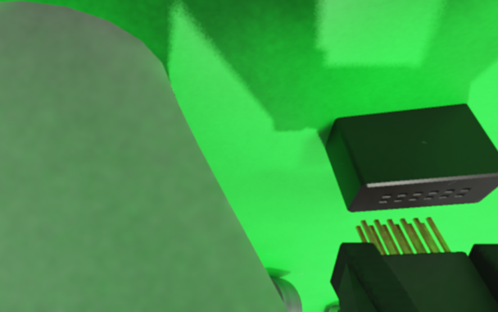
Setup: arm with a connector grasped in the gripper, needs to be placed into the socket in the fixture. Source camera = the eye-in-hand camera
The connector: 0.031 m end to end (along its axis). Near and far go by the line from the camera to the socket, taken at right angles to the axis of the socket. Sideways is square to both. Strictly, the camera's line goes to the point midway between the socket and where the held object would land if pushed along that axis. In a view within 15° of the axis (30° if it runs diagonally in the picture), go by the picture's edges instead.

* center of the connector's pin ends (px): (392, 222)
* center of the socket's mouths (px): (423, 195)
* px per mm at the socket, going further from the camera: 1.9
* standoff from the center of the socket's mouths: 1.5 mm
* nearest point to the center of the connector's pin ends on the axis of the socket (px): (428, 203)
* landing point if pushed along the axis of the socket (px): (389, 214)
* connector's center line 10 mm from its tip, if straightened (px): (416, 278)

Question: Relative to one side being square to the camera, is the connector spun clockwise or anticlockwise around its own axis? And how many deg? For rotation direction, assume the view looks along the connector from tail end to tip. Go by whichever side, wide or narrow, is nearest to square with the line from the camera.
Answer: 33 degrees clockwise

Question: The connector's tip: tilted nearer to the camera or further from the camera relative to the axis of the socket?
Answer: further

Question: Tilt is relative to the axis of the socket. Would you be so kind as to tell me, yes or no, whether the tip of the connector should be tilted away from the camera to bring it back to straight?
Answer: No

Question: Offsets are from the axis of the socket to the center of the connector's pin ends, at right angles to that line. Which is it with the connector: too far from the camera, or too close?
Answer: Too far from the camera, 6.8 mm.

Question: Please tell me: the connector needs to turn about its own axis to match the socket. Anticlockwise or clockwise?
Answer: anticlockwise

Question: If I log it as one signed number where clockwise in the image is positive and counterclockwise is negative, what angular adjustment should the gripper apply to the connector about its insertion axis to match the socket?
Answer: -11°

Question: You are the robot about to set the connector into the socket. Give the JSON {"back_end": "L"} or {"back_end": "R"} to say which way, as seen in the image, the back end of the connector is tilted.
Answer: {"back_end": "R"}
